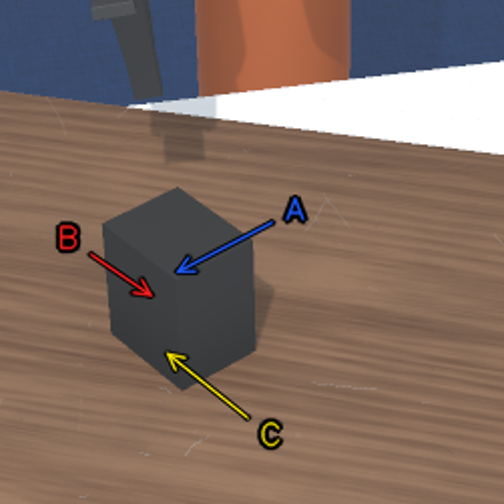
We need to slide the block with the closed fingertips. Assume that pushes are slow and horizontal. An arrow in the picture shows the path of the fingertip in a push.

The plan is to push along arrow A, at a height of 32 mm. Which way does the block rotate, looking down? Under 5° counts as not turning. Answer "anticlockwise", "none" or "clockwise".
anticlockwise
